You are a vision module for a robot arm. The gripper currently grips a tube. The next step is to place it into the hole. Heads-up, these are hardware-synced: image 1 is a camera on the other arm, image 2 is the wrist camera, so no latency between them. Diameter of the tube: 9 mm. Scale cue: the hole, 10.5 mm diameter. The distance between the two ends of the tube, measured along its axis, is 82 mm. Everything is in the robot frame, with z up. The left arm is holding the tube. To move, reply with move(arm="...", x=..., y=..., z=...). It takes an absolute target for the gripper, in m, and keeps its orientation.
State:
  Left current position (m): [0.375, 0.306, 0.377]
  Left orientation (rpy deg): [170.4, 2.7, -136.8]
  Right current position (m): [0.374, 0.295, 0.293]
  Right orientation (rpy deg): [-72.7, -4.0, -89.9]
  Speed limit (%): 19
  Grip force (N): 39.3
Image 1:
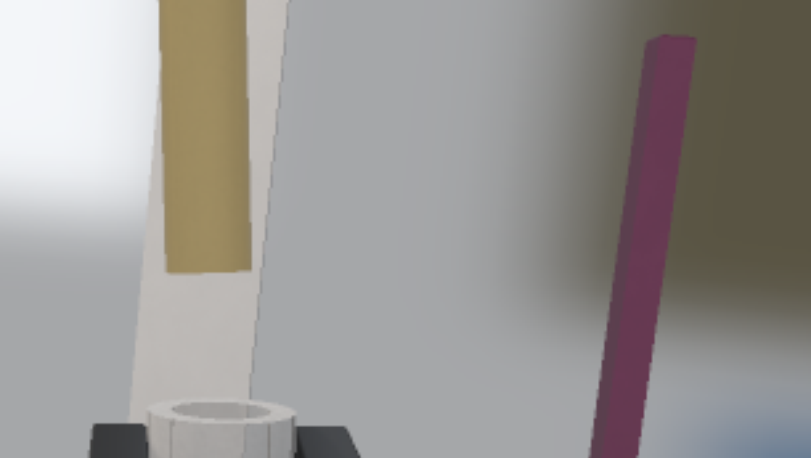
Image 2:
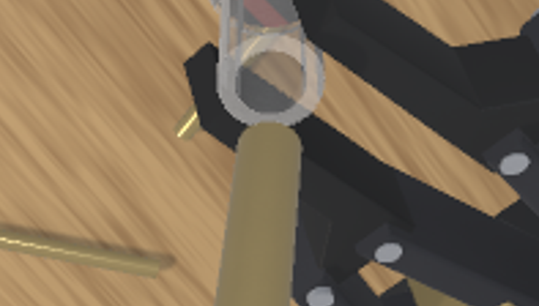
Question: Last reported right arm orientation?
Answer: [-72.7, -4.0, -89.9]
